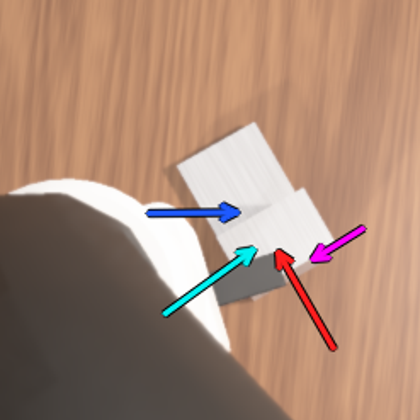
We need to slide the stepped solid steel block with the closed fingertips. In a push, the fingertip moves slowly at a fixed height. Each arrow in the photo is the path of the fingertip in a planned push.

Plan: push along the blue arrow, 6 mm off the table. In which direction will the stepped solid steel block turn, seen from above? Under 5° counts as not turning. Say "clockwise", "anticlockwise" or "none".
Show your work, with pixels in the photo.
The push goes from (149, 213) to (236, 212).
In the photo, it goes mostly right.
The center of mass is at (267, 232). Projected to the push's height, it's at (268, 236).
The push's line passes above the center of mass.
Pushing right, above the center of mass, turns it clockwise.
Answer: clockwise
